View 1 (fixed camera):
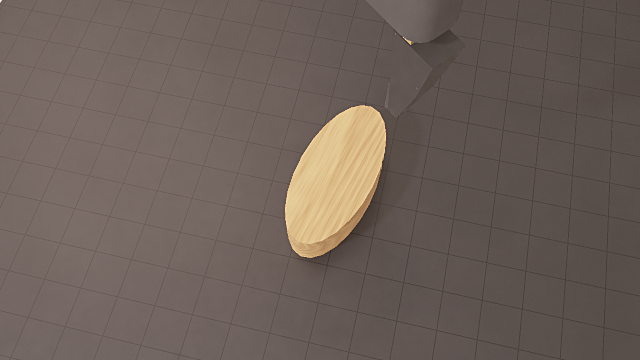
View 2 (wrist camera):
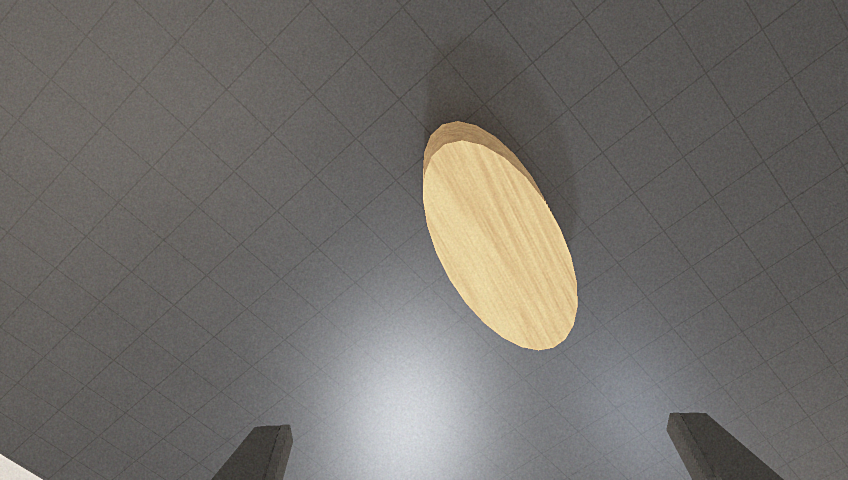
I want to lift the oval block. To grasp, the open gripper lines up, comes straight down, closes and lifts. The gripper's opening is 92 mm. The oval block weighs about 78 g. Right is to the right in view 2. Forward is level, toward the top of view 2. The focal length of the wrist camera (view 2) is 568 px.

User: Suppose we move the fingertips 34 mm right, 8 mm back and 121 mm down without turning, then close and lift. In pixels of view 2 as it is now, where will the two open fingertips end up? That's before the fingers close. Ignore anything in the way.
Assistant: (425, 244) and (633, 237)

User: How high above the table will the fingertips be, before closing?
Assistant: 17 mm

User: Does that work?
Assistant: Yes

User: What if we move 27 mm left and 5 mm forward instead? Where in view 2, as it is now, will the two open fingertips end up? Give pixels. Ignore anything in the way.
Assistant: (179, 418) and (559, 406)

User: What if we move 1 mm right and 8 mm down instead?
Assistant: (300, 410) and (657, 399)

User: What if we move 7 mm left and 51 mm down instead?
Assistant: (302, 316) and (584, 307)

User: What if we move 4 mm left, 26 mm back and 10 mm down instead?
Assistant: (295, 474) and (621, 465)

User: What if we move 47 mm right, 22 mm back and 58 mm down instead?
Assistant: (464, 357) and (724, 348)

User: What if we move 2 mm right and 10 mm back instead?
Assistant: (305, 461) and (668, 450)
